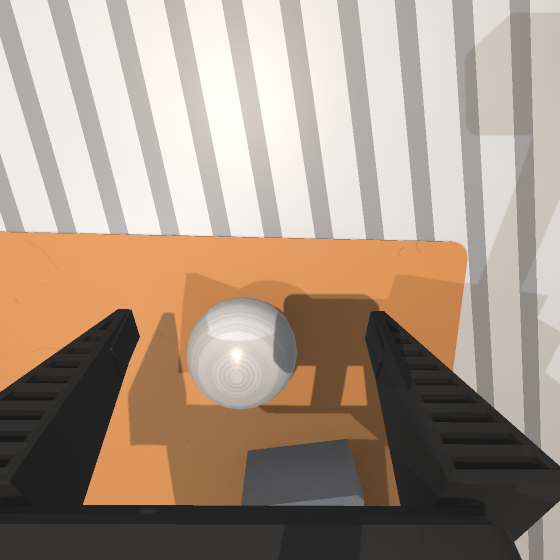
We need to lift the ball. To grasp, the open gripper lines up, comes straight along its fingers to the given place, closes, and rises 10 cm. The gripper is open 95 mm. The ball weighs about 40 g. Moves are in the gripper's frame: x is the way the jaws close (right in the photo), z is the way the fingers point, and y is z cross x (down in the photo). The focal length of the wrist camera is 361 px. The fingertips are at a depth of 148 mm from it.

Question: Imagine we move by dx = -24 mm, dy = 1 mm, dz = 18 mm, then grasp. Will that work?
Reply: No

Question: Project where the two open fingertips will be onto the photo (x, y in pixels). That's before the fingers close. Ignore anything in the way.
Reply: (95, 296) and (306, 298)

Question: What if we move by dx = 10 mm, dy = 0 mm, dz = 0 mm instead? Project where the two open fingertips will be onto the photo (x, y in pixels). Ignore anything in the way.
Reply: (162, 322) and (392, 324)

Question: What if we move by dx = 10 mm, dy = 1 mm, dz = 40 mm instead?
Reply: (182, 270) and (372, 271)

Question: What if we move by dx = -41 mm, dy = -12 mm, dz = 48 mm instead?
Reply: (78, 237) and (269, 239)
